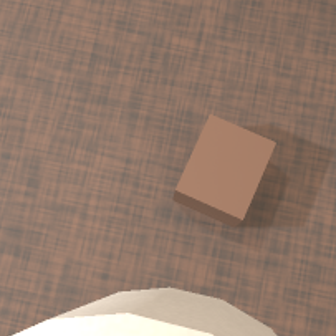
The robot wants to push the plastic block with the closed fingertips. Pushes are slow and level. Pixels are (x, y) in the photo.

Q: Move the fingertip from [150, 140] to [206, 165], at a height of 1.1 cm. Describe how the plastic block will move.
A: It slides along with almost no turn.
